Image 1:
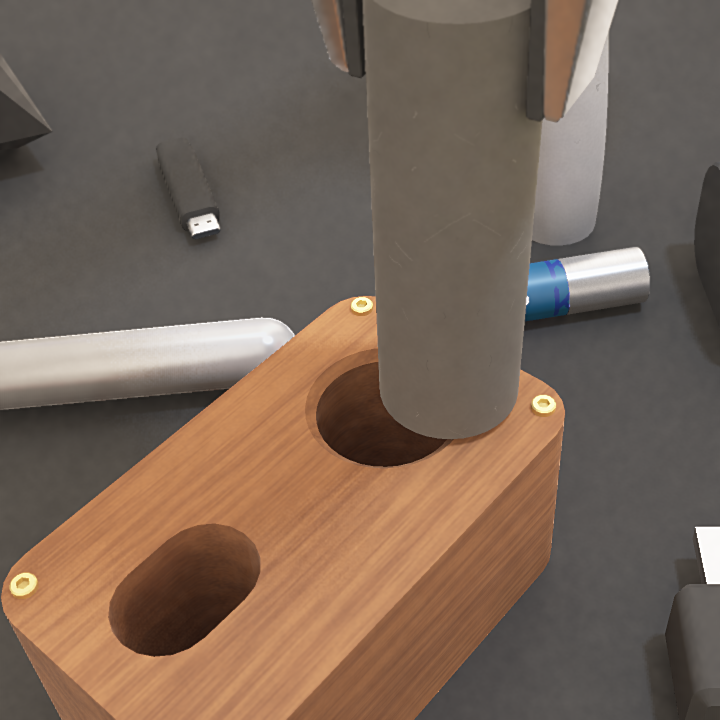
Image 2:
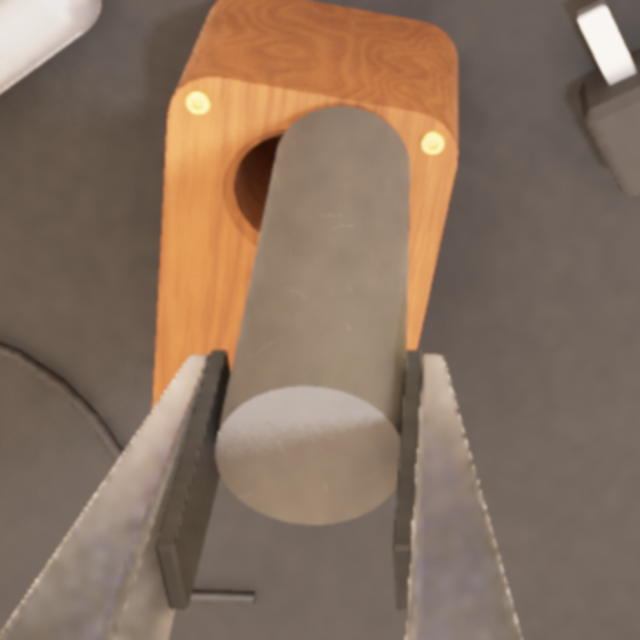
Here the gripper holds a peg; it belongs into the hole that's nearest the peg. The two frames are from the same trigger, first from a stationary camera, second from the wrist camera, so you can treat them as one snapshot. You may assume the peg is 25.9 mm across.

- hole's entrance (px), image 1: [385, 404]
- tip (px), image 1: [448, 386]
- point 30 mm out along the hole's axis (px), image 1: [377, 284]
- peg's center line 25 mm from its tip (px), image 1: [450, 286]
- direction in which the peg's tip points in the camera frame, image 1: [0.04, 0.70, 0.72]
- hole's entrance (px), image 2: [300, 197]
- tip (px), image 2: [343, 167]
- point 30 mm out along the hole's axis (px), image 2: [282, 284]
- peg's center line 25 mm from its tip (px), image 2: [335, 237]
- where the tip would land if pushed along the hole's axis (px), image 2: [344, 162]
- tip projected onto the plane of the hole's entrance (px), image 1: [448, 393]
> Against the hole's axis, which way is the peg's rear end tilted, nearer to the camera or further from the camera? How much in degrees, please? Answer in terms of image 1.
0.6 degrees nearer
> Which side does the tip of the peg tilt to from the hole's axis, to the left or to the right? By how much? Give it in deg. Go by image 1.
1.2 degrees left
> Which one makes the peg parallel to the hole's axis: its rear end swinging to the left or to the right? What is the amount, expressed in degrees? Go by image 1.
1.2 degrees left
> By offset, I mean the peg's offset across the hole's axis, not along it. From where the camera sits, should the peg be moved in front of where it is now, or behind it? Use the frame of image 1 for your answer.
in front
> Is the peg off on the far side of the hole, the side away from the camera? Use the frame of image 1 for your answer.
Yes
